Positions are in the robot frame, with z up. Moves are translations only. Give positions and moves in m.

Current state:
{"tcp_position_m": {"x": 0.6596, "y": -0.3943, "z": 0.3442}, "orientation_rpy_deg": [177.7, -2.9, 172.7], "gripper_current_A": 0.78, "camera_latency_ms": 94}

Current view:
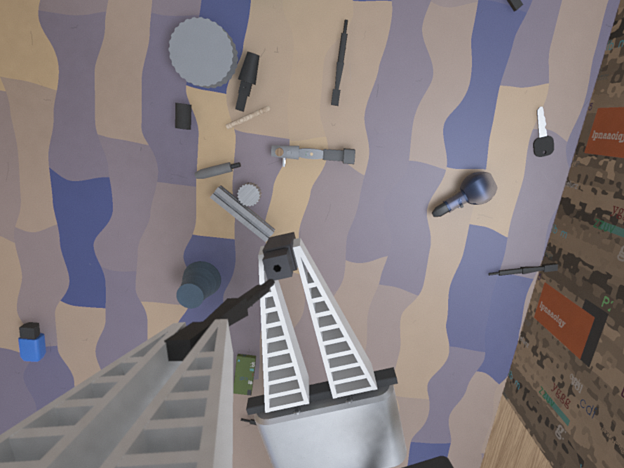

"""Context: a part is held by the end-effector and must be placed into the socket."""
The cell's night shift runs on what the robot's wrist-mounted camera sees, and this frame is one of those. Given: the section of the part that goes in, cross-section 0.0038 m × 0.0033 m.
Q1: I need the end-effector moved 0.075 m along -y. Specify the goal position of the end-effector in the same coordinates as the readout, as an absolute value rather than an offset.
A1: {"x": 0.6596, "y": -0.4693, "z": 0.3442}
